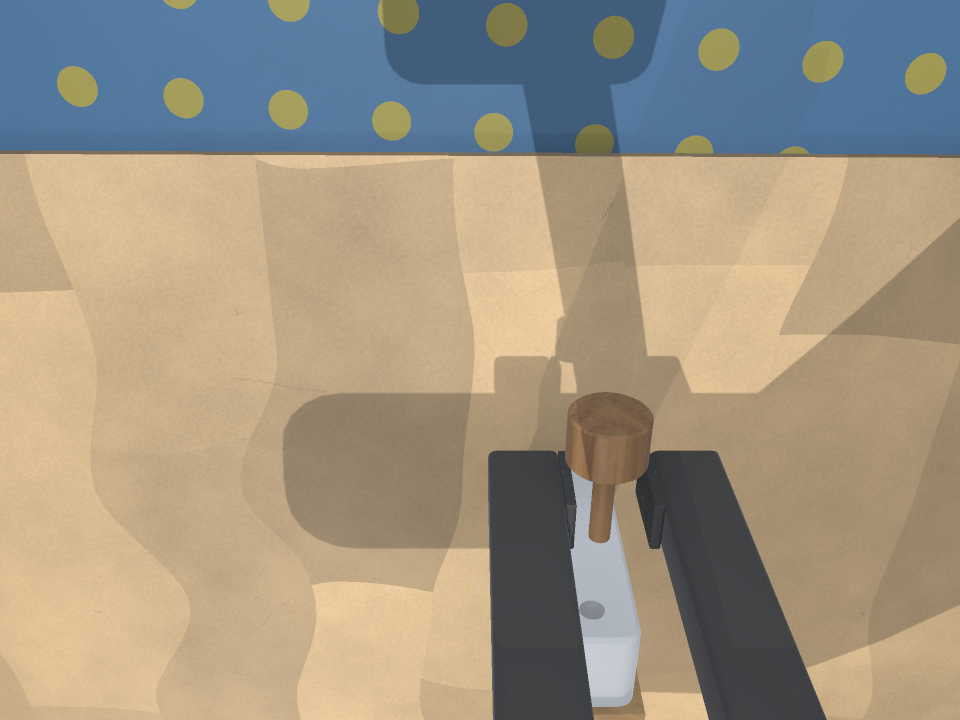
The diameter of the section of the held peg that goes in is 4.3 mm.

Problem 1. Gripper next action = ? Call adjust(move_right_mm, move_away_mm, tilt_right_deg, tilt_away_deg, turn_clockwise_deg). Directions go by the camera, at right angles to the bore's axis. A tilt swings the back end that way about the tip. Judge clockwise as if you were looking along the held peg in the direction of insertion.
adjust(-0.1, 0.1, 0, 0, 0)
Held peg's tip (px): [599, 535]
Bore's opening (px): [591, 609]
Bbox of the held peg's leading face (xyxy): [588, 528, 609, 543]
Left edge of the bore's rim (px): [579, 608]
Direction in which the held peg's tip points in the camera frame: [0.00, 0.87, 0.50]
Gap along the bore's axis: 21 mm
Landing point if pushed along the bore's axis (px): [592, 610]
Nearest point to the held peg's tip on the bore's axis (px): [598, 535]
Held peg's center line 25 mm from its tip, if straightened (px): [608, 432]
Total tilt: 0°
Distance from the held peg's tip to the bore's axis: 0 mm
